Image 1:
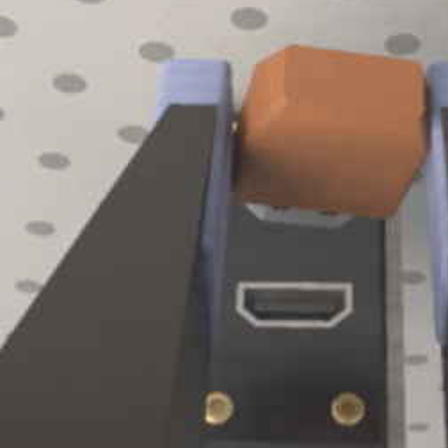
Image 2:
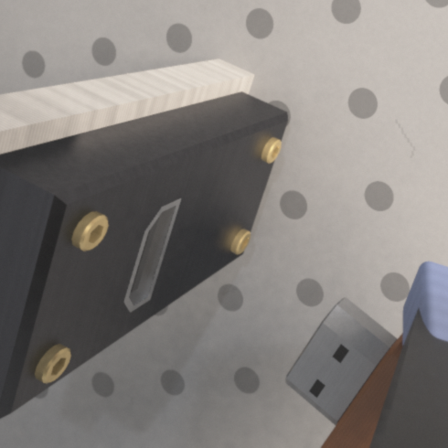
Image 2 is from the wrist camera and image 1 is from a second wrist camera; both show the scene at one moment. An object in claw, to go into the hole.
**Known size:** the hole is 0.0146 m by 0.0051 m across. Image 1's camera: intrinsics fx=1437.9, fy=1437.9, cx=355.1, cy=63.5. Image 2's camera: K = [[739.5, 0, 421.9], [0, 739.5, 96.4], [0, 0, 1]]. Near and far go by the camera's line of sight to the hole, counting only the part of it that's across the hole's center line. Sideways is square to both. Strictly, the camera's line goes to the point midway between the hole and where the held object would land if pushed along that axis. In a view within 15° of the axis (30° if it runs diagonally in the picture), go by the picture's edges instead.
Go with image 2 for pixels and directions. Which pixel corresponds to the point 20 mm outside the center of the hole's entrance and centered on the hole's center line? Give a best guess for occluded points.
[278, 324]
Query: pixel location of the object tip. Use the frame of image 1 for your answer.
[299, 209]
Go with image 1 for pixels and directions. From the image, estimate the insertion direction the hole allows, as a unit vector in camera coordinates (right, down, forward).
[-0.02, 0.59, 0.81]
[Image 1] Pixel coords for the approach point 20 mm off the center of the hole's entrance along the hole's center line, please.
[292, 235]
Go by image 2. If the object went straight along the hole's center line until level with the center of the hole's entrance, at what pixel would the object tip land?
[153, 260]
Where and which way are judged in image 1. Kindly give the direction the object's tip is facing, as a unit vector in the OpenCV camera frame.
[-0.22, 0.53, 0.82]
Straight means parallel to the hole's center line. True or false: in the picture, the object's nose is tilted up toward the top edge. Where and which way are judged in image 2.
True
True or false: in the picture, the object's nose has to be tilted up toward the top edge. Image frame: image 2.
False
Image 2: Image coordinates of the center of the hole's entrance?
[150, 257]
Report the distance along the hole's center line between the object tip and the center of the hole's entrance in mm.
24.7 mm
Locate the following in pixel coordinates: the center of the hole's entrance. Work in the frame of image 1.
[294, 304]
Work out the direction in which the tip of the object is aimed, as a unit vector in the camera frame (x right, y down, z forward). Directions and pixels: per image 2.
[-0.80, -0.57, 0.20]
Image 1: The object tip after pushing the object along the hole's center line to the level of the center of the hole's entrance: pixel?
[300, 297]
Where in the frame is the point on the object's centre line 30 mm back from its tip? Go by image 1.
[350, 90]
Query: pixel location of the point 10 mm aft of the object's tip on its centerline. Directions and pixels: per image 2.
[371, 391]
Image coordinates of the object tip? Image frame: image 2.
[311, 342]
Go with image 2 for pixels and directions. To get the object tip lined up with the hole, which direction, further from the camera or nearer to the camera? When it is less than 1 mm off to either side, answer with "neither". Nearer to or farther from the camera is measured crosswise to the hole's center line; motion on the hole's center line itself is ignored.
nearer
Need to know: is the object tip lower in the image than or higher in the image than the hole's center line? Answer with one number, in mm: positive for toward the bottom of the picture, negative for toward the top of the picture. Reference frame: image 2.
0.1
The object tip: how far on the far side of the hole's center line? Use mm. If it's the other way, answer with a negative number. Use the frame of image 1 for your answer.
1.1
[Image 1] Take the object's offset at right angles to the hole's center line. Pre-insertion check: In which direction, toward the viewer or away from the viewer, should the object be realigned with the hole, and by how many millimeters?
Toward the viewer, 1.1 mm
